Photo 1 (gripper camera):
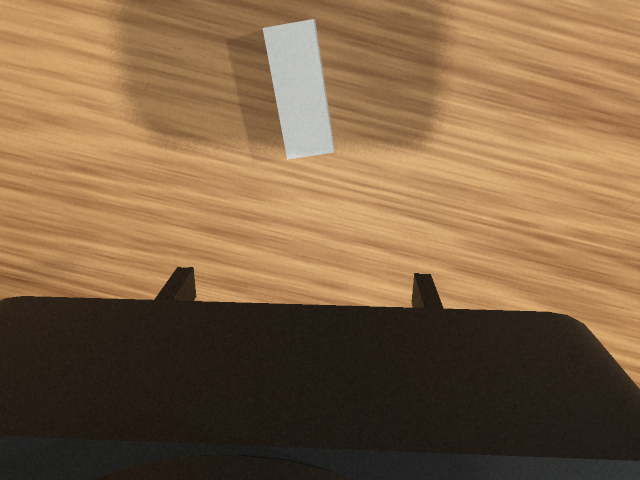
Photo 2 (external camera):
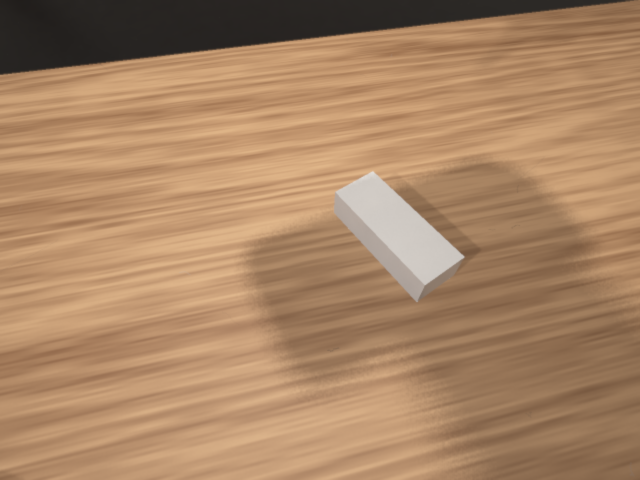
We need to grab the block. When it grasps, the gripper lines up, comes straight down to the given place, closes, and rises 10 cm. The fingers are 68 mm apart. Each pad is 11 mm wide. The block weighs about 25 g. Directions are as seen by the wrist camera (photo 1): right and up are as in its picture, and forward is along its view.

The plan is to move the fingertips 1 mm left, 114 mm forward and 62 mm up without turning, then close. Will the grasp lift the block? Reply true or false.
true

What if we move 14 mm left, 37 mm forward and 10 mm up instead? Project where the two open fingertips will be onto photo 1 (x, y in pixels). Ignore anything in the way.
(182, 246) and (357, 251)

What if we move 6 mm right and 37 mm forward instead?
(233, 273) and (409, 278)

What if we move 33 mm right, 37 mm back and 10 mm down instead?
(295, 334) and (583, 344)

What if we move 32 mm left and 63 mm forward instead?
(157, 269) and (311, 274)

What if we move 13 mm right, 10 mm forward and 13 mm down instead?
(242, 317) and (447, 323)

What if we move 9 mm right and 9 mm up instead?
(222, 254) and (440, 259)

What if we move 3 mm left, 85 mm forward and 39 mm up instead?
(233, 187) and (374, 190)
